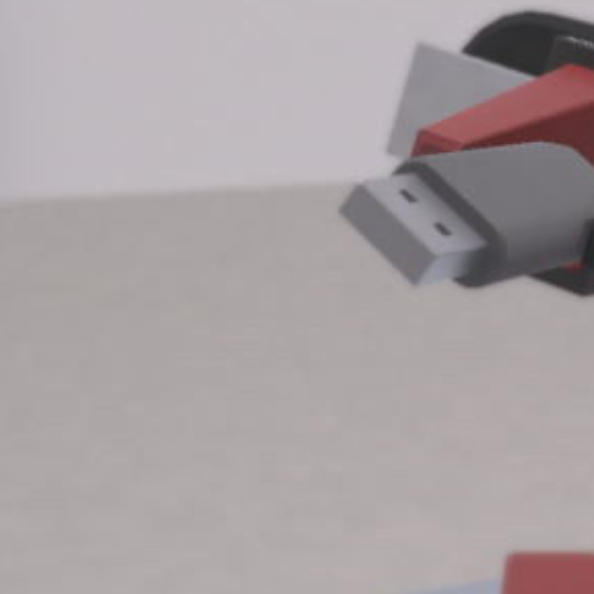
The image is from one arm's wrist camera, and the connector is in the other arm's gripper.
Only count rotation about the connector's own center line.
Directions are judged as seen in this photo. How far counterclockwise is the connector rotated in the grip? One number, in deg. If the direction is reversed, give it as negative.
-22.3
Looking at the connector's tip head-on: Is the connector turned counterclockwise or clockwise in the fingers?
Clockwise
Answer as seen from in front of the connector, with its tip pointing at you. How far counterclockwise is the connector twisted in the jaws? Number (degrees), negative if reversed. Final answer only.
-22.3
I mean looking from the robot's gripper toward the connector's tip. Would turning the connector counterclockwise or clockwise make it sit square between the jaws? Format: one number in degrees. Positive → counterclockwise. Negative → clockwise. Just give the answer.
-22.3
